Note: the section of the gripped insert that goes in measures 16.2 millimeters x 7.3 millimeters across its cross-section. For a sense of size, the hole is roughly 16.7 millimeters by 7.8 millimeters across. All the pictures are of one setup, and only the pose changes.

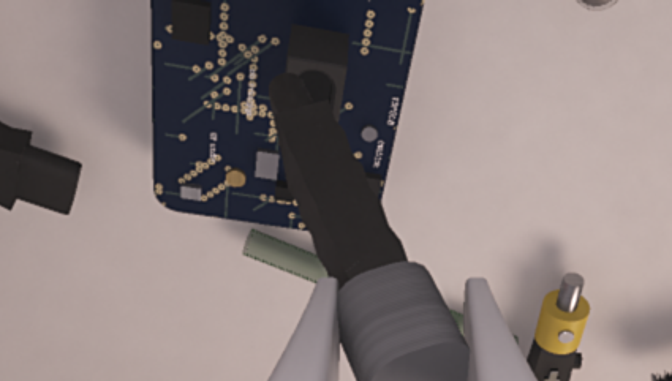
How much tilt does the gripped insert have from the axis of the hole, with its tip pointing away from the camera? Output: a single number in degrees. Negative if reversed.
-3
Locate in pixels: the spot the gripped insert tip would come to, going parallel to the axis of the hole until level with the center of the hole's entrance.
(291, 85)
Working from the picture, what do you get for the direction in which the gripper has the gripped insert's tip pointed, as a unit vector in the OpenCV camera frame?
[-0.35, -0.76, 0.55]

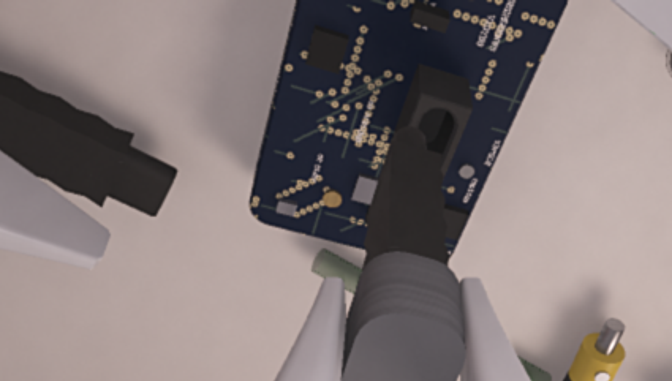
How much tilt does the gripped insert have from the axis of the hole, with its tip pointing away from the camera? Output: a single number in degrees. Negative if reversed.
7
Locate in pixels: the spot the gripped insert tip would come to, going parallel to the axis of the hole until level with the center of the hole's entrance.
(402, 131)
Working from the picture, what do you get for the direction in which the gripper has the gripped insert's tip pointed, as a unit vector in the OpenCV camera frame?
[0.00, -0.62, 0.78]

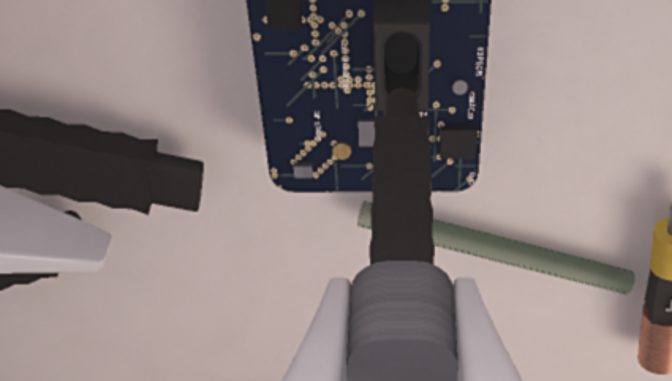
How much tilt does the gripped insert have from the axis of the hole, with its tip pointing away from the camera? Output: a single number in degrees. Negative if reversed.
0
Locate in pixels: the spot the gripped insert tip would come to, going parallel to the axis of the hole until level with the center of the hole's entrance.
(401, 69)
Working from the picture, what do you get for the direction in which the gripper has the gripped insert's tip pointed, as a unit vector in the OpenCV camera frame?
[0.00, -0.74, 0.67]

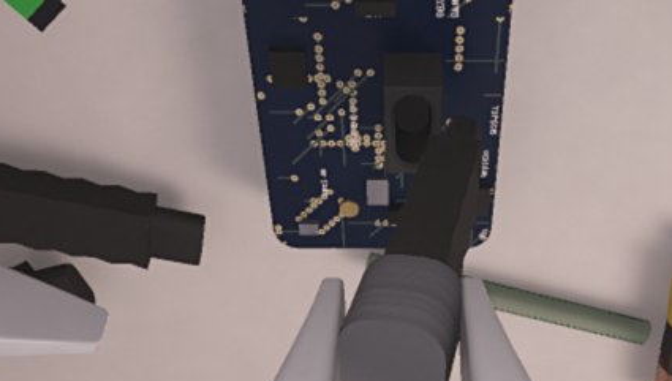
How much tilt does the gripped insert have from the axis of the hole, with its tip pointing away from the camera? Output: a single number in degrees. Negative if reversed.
7
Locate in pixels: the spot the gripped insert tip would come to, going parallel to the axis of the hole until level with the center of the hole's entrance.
(461, 137)
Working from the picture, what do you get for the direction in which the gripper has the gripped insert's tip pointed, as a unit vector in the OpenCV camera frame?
[0.20, -0.65, 0.73]

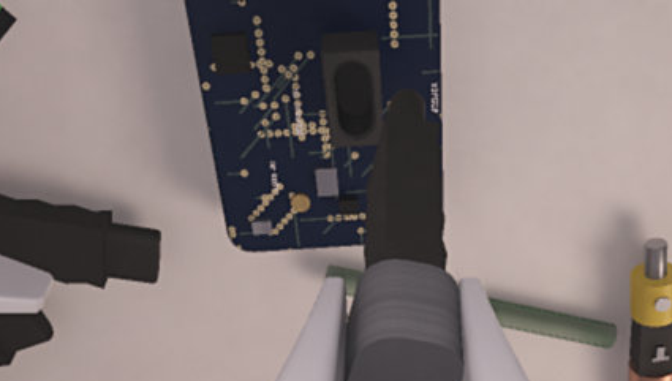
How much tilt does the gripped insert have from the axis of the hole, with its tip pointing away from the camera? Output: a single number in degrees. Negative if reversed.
-10
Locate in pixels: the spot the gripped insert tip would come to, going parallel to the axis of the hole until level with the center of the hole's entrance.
(398, 99)
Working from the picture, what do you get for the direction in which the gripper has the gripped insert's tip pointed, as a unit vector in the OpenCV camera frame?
[0.00, -0.74, 0.67]

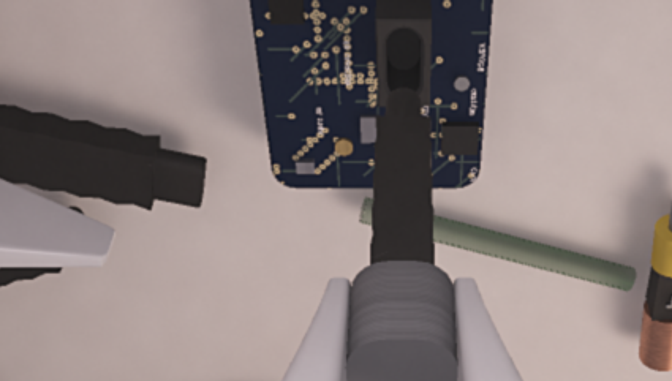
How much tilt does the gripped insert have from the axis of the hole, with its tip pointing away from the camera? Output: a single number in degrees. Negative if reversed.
0
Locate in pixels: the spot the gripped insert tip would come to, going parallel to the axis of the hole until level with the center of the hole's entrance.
(403, 65)
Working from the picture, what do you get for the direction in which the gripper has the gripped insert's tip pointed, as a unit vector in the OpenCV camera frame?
[0.00, -0.74, 0.67]
